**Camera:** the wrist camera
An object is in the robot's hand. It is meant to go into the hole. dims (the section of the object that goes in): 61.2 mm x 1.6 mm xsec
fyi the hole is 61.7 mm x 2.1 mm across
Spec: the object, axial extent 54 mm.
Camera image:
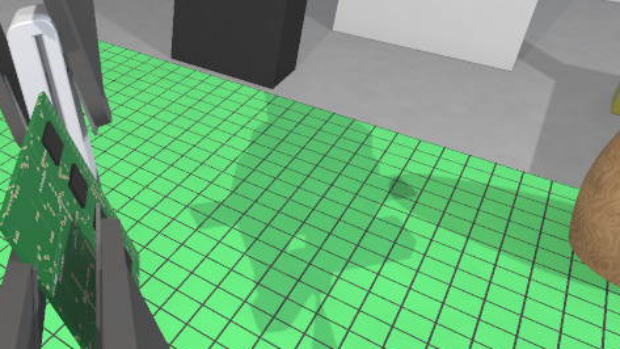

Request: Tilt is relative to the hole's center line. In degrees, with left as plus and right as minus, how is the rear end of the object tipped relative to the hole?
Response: +4°
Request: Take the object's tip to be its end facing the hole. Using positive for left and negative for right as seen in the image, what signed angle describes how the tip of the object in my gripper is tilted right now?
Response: -4°
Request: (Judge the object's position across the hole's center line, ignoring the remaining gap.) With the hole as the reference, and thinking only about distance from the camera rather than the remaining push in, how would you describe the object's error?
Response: Further from the camera than the target
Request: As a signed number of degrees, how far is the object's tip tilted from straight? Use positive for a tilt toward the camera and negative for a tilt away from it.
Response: +3°
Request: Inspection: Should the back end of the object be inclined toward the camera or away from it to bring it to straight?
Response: The back end should be inclined 3° toward the camera.
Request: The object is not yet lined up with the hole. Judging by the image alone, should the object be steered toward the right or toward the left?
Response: Toward the left
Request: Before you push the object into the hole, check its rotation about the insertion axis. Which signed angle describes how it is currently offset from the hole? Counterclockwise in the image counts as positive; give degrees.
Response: +14°
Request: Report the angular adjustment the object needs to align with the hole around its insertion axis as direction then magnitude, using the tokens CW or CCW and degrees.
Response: CW 14
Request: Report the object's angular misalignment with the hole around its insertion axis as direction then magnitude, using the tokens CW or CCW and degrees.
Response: CCW 14
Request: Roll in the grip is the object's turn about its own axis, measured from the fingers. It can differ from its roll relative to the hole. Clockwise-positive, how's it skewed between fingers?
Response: -26°
